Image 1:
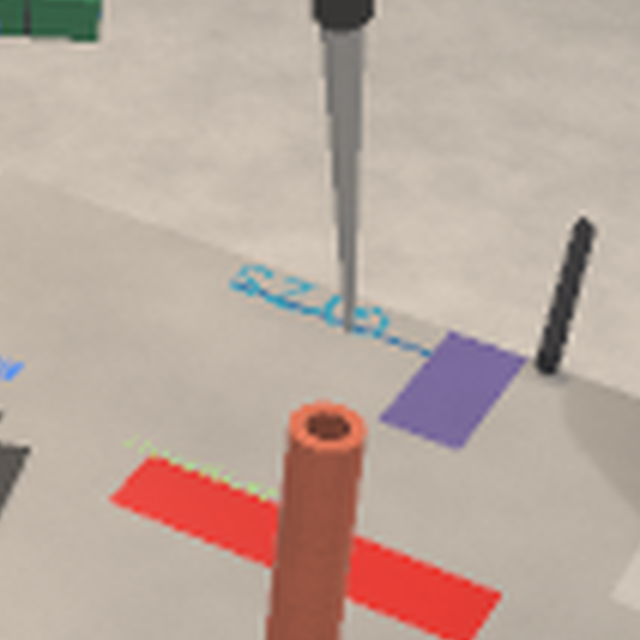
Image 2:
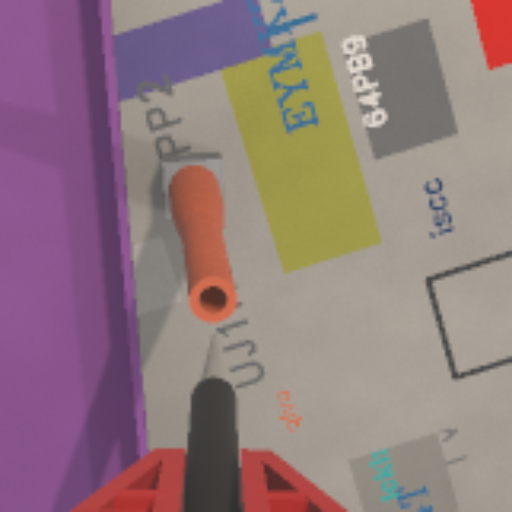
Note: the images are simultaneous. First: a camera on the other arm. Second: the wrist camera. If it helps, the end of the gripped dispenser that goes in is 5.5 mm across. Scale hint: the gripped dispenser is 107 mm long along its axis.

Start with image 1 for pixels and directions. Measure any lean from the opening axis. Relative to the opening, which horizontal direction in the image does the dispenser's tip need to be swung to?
Left
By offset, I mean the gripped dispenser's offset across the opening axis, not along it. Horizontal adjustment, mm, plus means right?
-1.3 mm
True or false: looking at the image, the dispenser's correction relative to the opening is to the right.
False
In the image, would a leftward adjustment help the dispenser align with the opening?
Yes
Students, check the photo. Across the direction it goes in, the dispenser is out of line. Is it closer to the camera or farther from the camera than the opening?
Closer
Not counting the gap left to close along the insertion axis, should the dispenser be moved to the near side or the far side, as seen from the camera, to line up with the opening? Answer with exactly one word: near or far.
far
